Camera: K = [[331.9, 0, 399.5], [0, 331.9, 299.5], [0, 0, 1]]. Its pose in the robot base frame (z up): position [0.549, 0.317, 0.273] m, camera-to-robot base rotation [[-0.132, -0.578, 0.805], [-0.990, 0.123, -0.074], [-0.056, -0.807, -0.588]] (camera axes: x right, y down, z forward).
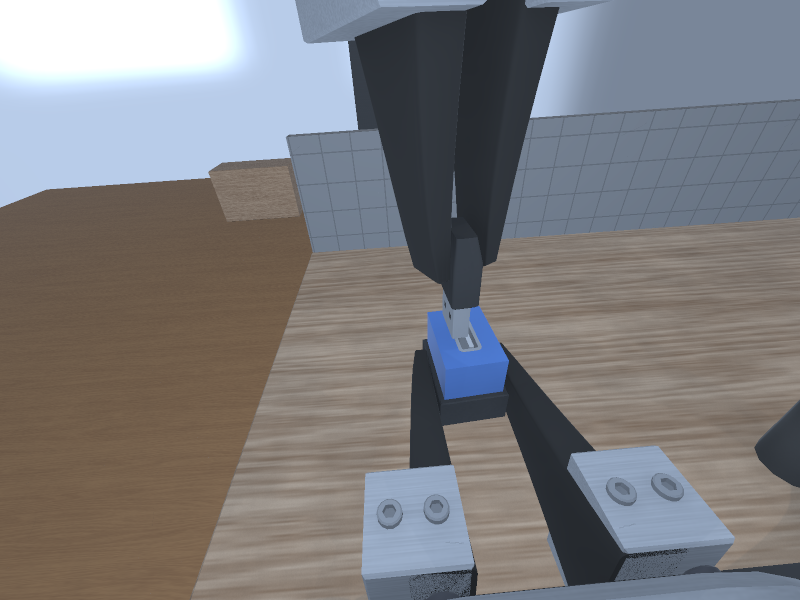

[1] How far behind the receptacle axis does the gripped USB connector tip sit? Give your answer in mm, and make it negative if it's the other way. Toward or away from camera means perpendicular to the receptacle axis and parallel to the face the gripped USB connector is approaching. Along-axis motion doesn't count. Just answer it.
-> -1.7
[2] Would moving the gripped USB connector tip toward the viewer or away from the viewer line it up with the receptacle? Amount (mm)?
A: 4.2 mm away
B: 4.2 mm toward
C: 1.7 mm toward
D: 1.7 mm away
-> D
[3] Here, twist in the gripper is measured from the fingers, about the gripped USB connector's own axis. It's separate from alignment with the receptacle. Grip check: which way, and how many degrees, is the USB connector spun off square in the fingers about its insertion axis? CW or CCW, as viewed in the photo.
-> CW 22°
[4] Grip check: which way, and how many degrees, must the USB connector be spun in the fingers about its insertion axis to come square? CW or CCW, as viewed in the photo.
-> CCW 22°
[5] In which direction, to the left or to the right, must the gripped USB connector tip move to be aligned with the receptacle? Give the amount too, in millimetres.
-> 3.0 mm right
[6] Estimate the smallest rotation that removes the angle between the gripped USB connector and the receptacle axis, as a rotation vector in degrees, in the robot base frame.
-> [0, 0, 0]
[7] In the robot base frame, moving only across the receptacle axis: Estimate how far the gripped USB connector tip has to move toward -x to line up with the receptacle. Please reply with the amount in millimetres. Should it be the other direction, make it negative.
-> -0.7
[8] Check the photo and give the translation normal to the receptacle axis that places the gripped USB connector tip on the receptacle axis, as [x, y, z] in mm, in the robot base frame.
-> [0.7, -3.4, 0.0]
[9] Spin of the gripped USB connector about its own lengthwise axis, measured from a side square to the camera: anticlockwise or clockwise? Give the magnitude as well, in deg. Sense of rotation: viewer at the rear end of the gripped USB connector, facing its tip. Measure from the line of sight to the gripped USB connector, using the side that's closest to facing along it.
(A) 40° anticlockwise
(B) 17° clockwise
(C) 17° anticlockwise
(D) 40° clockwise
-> C
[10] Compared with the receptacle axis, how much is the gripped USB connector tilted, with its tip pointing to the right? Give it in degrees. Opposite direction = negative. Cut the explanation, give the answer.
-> 0
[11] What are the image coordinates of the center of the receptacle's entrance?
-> (464, 334)
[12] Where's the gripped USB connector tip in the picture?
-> (454, 324)
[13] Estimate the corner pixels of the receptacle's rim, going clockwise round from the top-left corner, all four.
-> (451, 322), (466, 320), (478, 347), (462, 349)
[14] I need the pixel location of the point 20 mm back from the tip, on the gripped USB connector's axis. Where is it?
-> (457, 264)
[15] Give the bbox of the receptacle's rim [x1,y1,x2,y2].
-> [451, 320, 478, 349]
